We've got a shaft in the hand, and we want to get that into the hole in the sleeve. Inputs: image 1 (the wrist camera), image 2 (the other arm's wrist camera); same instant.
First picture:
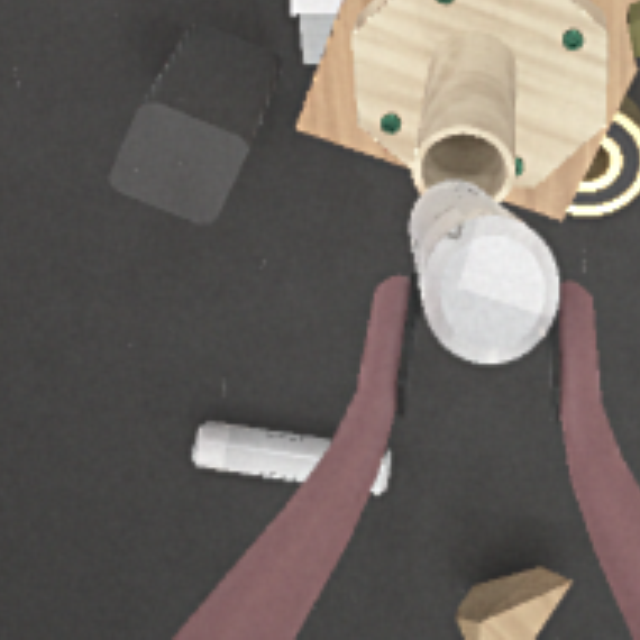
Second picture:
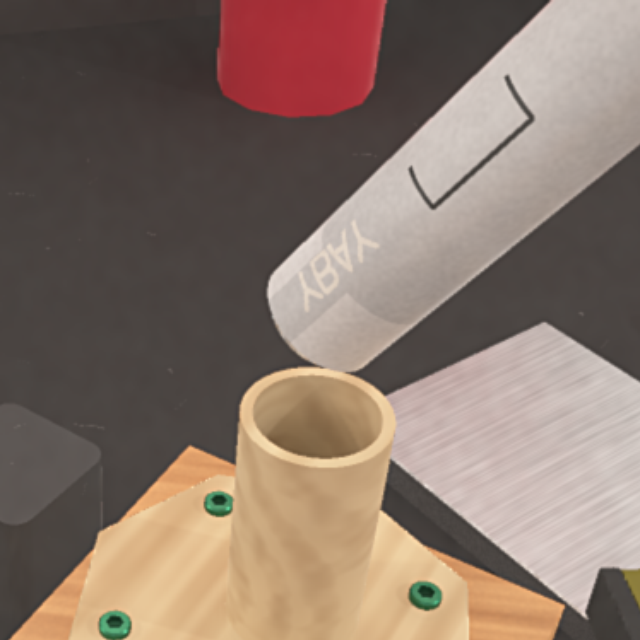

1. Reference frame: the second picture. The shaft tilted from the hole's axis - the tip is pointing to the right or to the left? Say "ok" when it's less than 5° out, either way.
left

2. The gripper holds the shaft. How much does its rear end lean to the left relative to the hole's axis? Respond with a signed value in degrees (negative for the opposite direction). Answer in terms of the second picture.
-32

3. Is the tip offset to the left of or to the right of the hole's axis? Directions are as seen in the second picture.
left

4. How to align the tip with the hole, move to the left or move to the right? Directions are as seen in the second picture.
right

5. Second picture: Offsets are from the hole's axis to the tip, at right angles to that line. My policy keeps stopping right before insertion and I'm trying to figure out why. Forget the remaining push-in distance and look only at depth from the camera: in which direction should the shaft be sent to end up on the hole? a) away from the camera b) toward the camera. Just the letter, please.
b

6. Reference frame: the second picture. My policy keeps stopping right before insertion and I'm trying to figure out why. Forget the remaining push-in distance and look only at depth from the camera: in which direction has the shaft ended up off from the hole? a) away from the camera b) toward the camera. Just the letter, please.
a

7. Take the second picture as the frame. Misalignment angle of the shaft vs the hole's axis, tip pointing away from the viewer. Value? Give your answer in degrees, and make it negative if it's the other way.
9

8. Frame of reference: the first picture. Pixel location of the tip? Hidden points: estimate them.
(452, 224)

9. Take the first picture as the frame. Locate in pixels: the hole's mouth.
(463, 171)

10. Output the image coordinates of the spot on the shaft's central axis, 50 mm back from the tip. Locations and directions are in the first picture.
(473, 259)

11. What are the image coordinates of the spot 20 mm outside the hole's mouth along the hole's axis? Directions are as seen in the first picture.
(457, 238)

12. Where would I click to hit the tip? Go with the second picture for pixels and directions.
(311, 325)

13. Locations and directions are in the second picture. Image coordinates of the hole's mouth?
(317, 415)

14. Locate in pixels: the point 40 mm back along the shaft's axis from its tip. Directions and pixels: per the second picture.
(553, 110)

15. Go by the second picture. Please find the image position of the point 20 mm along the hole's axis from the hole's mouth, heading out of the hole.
(334, 289)

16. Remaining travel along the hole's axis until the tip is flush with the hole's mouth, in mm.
13.3 mm

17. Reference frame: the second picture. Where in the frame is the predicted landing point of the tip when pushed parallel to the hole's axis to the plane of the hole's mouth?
(301, 406)

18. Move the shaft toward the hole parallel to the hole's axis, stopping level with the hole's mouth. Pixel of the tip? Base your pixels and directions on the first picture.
(457, 180)

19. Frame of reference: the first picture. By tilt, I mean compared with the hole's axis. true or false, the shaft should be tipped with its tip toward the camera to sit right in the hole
true

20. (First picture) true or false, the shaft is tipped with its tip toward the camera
false

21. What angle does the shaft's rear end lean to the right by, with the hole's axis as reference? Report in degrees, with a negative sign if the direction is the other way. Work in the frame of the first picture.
4
